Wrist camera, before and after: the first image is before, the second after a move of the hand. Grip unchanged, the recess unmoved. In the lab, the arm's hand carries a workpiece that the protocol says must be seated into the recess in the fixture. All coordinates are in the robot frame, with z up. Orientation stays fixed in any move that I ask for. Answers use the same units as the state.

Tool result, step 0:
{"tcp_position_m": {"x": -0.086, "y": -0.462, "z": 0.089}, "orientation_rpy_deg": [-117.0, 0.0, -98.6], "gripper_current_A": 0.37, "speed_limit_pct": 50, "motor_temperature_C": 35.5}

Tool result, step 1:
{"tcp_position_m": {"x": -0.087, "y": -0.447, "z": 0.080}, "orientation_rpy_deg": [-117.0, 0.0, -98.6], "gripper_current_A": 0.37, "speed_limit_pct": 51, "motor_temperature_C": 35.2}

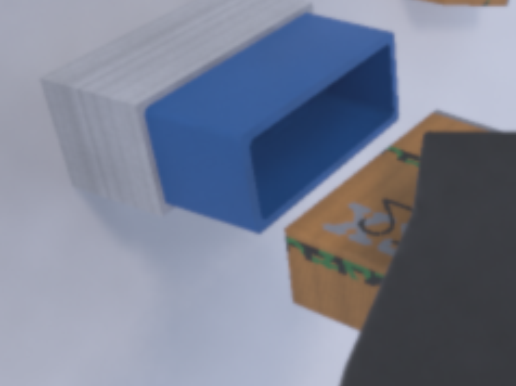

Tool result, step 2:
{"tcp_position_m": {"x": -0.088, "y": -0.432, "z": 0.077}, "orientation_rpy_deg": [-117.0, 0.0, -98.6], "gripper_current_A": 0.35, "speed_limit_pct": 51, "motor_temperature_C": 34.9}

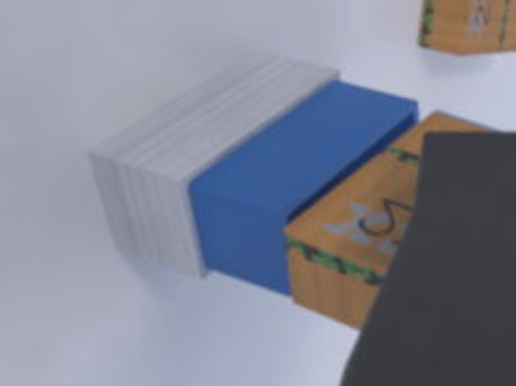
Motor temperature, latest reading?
34.9 C

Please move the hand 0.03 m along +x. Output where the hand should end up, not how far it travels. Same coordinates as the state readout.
{"x": -0.058, "y": -0.432, "z": 0.077}
